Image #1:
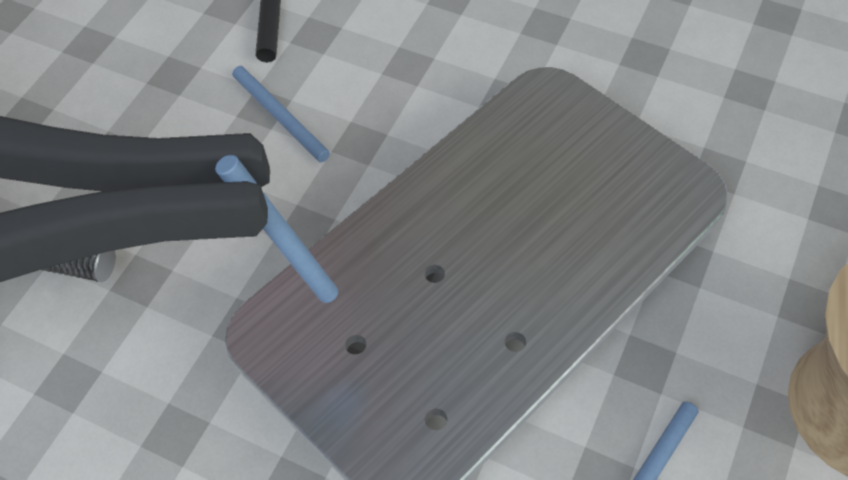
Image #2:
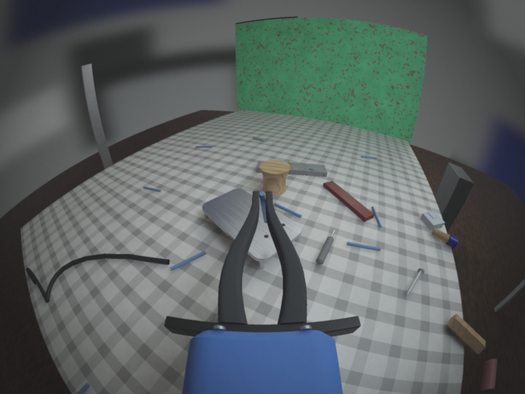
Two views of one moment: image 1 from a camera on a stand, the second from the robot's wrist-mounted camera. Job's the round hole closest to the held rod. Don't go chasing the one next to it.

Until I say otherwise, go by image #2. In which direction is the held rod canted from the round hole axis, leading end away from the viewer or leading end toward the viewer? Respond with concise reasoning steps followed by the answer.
If it were straight, the held rod would be seen about 48° from end-on
It's seen about 31° from end-on
Its rear end leans 48 - 31 = 17° toward the viewer, so its leading end points away from the viewer
So: away
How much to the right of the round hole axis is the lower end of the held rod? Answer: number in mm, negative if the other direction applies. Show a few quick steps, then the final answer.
Leading end at (266, 221), round hole at (266, 236)
Gap along the axis ≈ 23.5 mm
Pushed straight in, it lands at (265, 238)
Its miss has a component of 0.2 px to the left
Scale that way ≈ 0.98 px/mm
Offset = 0.2 / 0.98 = 0.2 mm
So: -0.2
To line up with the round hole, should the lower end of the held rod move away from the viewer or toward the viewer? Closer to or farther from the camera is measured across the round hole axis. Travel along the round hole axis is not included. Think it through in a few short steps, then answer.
Image #2: leading end at (266, 221), round hole at (266, 236)
Image #1: leading end at (329, 294), round hole at (355, 344)
Let g be the gap along the axis, d the offset away from image #2's camera, and s the offset to the right in image #2
s ≈ -0.2 mm
In image #2 it looks 14.0 mm out along the axis: 0.69 g + 0.72 d = 14.0
In image #1 it looks -3.0 mm across the axis (right is positive): 0.97 d - 0.23 s = -3.0
Solving: g = 23.6 mm, d = -3.1 mm
So: away
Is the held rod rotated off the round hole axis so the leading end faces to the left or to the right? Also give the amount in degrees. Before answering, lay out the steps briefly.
Leading end at (266, 221)
30 mm back along its center line: (263, 202)
If it were straight, that would be at (266, 195)
The difference has a component of 3.2 px to the left
At about 1.2 px/mm, that's 3.2 / 1.2 = 2.7 mm
Its rear end leans asin(2.7 / 30) = 5° that way, so its leading end points to the right
So: 5 degrees right
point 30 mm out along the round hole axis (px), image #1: (340, 279)
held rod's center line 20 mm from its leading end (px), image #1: (285, 238)
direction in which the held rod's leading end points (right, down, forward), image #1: [0.33, 0.56, 0.76]
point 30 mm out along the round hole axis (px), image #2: (266, 214)
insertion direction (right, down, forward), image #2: [0.00, 0.82, 0.58]
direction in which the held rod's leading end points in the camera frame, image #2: [0.10, 0.61, 0.79]
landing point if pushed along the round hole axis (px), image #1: (341, 344)
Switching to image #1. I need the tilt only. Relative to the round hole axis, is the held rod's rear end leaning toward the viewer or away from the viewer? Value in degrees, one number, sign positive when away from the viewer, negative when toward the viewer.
9
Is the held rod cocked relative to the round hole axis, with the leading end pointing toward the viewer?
yes
